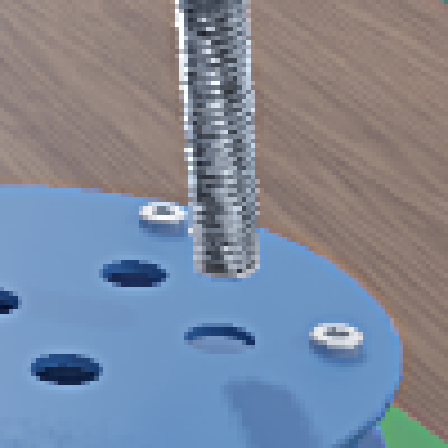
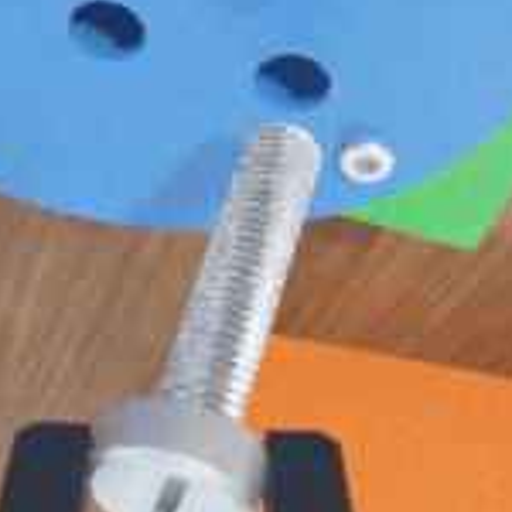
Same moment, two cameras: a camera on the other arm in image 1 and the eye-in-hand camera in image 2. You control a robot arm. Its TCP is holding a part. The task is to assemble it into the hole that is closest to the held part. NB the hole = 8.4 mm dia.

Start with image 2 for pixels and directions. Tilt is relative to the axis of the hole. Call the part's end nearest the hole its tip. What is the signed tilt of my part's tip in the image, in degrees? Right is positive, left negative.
8°

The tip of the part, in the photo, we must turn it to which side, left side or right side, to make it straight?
left
